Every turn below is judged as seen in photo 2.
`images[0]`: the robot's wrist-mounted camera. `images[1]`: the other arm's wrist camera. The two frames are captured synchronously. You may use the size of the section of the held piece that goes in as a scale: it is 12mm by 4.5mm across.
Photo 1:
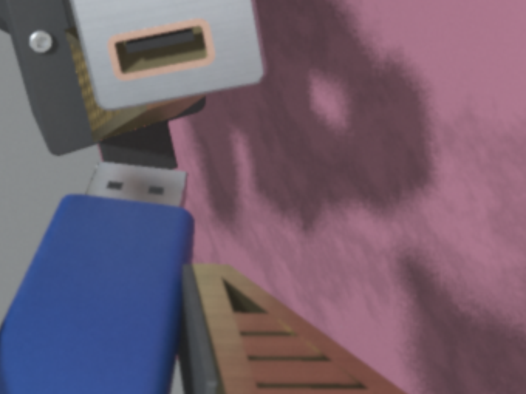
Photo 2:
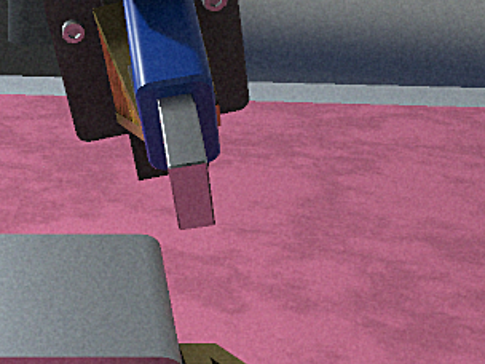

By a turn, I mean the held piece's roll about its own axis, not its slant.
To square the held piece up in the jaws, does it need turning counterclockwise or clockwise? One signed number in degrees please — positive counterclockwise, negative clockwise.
0

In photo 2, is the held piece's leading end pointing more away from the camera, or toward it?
Toward
